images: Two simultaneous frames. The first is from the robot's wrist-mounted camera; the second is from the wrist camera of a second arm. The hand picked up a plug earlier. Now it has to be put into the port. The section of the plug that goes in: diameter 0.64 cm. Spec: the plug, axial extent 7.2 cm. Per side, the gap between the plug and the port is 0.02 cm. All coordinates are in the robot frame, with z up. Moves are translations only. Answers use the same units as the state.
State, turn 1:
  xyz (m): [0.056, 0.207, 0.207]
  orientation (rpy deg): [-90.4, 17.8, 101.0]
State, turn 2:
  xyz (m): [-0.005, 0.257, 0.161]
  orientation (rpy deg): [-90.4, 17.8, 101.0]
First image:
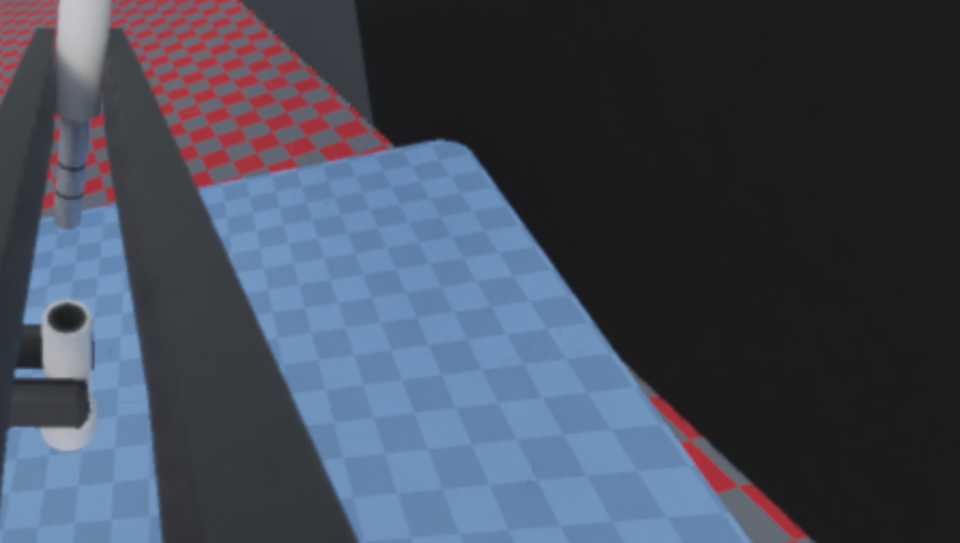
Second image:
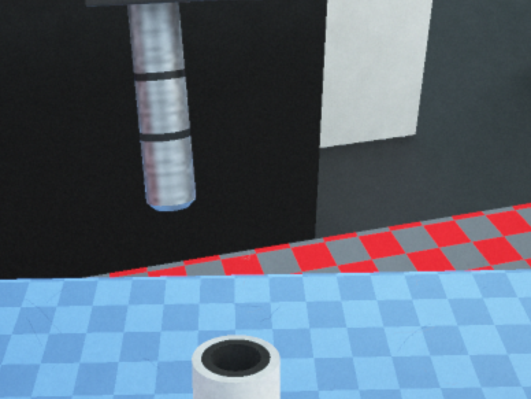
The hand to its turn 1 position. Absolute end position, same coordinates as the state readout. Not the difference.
[0.056, 0.207, 0.207]
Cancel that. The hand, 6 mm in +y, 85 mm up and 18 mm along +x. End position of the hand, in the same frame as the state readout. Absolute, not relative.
[0.013, 0.263, 0.246]
